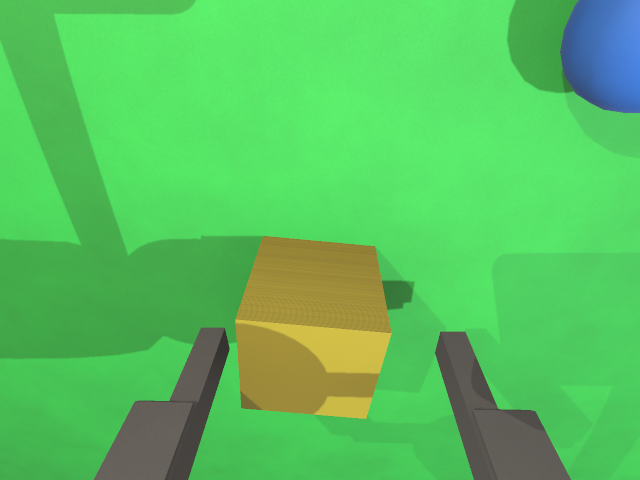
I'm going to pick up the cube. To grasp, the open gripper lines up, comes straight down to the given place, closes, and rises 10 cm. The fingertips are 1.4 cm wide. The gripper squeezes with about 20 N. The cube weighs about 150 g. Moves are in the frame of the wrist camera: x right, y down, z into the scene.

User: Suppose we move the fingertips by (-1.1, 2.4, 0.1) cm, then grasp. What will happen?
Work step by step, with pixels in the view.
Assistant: Open fingertips: (203, 390) and (410, 395)
Their height above the table: 4.7 cm
Way in: clear.
The fingers overlap it by 0.7 cm from their tips.
Width at the pads: 5.5 cm
Once gripped, the pads press on it head-on.
Weight: about 150 g
Center of mass: (312, 322), 2.4 cm horizontally from the middle of where it's gripped
The pads can hold that.
Answer: It's held firmly, and lifts cleanly.
